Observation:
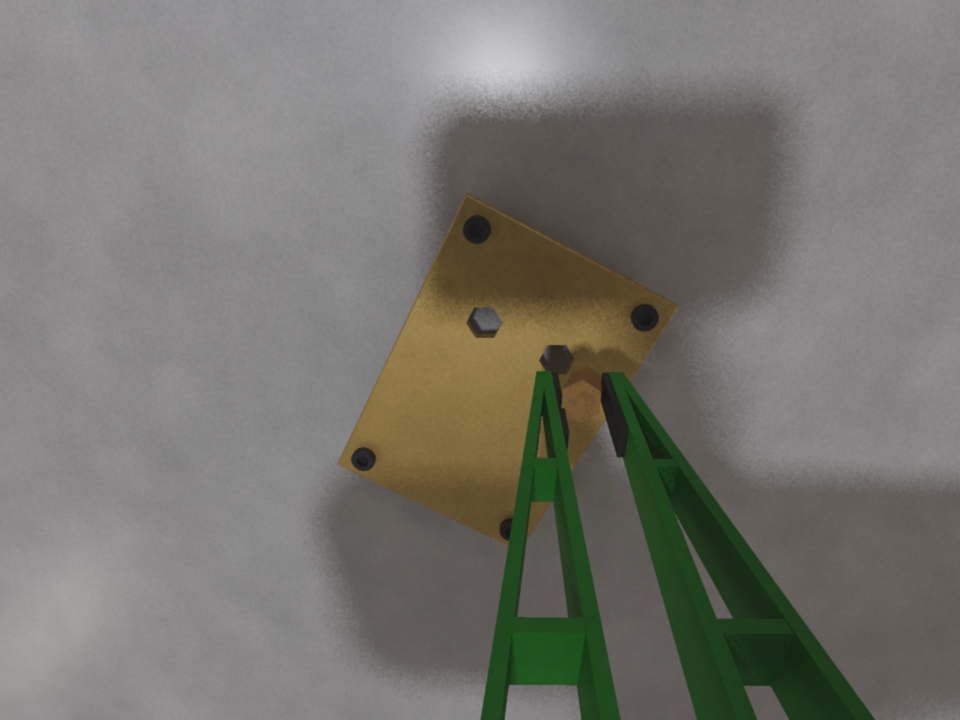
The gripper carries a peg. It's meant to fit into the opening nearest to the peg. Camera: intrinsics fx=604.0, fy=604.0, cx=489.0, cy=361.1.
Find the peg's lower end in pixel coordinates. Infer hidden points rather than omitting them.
[585, 382]
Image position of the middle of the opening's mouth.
[557, 359]
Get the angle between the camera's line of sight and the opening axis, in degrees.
20
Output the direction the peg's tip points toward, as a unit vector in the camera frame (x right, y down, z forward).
[0.18, -0.07, 0.98]
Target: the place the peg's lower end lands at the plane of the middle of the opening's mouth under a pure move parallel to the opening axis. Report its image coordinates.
[581, 362]
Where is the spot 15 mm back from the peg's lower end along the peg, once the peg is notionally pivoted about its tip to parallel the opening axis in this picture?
[591, 412]
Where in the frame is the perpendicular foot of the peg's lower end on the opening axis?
[558, 379]
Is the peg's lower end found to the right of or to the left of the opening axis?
Right
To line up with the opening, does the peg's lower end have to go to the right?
No
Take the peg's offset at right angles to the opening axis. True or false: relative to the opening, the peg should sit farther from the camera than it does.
False
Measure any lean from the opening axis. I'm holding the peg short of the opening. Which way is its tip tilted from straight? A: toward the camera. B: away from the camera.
B
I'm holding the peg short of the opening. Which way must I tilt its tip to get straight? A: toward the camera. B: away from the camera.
A
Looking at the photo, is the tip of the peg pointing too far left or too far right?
It's pointing too far right.
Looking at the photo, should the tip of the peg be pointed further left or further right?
It should be pointed further left.
